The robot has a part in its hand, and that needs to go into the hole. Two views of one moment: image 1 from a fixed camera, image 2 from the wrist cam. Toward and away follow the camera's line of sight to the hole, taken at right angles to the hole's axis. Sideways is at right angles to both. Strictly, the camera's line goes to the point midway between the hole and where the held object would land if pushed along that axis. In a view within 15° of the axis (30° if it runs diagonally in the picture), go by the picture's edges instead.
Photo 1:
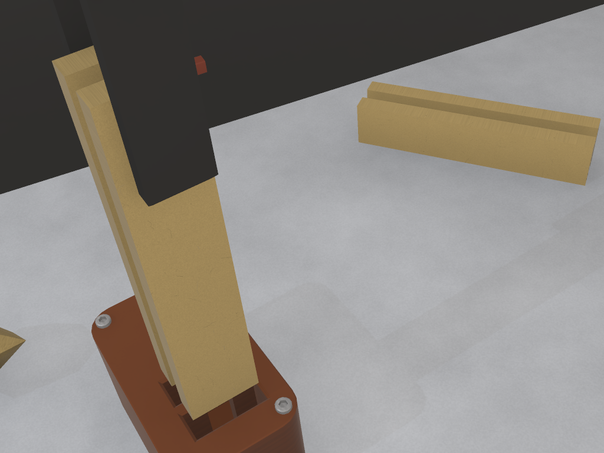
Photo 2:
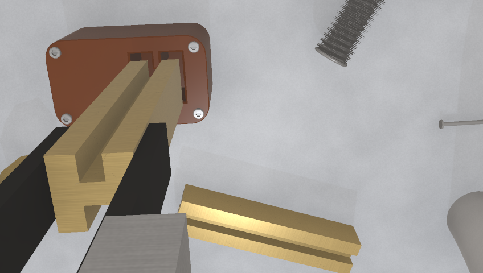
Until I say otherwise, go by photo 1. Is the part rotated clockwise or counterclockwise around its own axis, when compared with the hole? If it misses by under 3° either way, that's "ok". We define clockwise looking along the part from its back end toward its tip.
ok
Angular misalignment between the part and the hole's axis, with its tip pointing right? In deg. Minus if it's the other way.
0
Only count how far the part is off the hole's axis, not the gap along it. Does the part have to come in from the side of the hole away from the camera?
No
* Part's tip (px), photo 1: (209, 375)
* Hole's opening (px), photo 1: (213, 389)
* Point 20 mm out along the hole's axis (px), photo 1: (202, 350)
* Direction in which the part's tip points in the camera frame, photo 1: [0.09, 0.72, 0.69]
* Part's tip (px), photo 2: (157, 83)
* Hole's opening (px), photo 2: (158, 78)
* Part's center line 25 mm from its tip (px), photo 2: (148, 99)
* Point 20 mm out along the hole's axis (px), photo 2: (151, 89)
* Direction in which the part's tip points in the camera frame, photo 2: [-0.01, -0.36, 0.93]
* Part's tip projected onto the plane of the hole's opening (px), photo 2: (159, 79)
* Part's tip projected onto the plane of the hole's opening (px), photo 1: (213, 391)
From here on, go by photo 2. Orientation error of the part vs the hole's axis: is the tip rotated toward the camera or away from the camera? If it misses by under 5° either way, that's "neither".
neither
